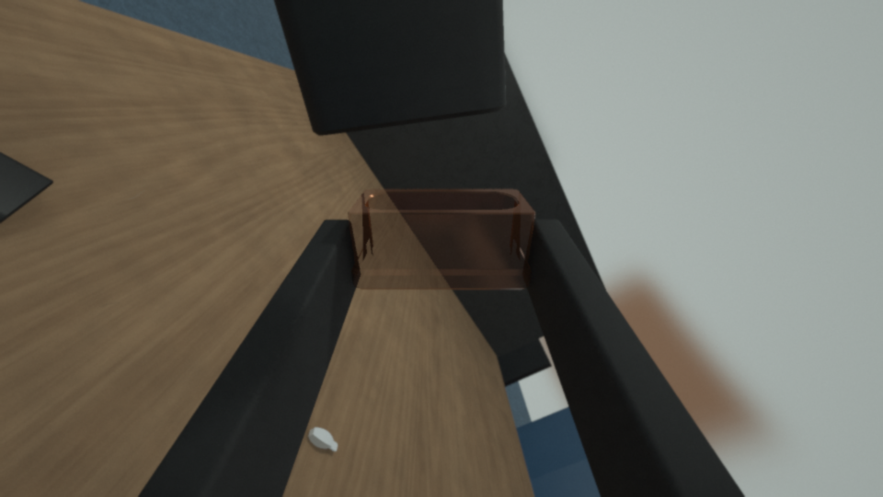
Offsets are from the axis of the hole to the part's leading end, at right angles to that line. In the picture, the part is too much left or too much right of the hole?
Too much left

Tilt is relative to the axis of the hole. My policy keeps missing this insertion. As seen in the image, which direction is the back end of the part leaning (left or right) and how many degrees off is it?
Left, 7 degrees

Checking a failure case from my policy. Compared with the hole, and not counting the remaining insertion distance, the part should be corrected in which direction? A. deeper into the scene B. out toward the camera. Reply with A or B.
A
